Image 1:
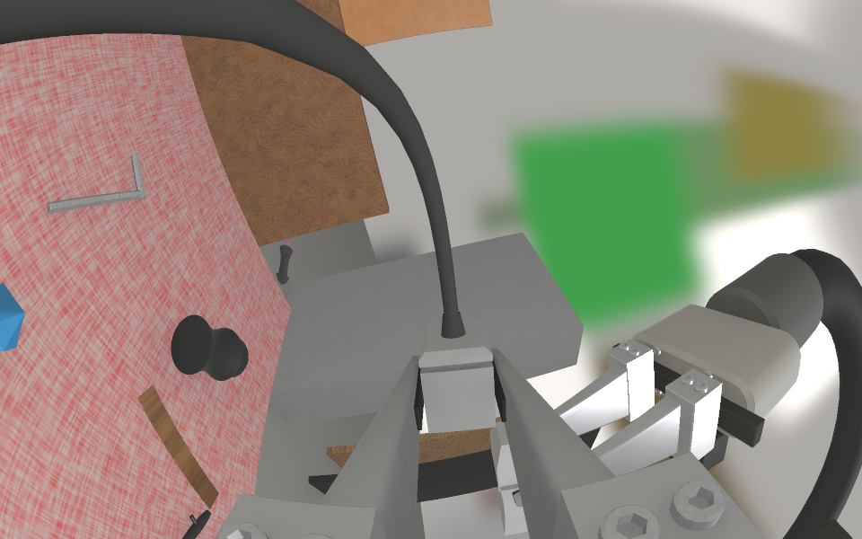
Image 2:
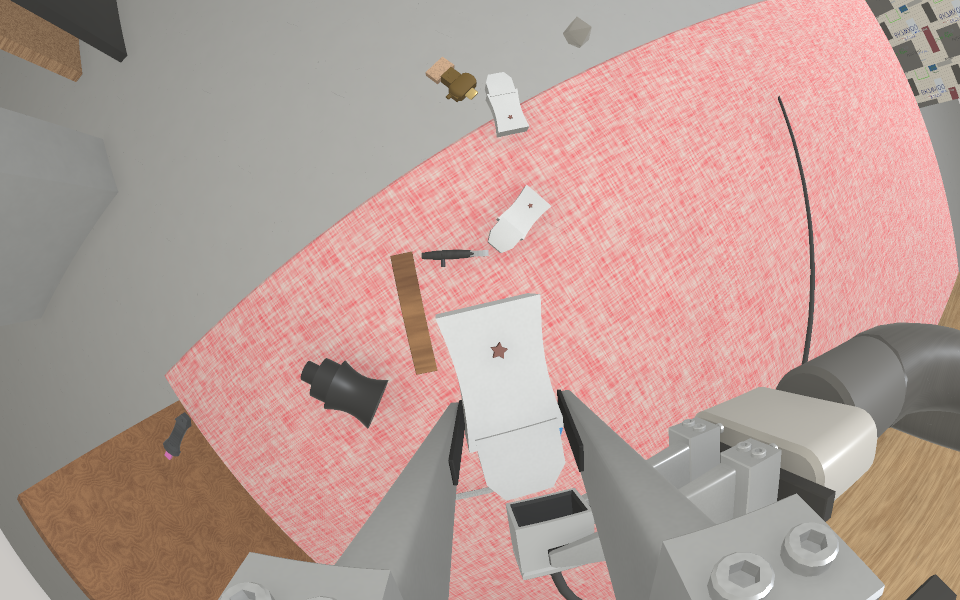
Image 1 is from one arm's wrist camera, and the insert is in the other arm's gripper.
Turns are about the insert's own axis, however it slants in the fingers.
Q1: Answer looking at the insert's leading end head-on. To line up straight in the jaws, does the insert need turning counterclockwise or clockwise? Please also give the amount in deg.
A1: 9.5 degrees counterclockwise
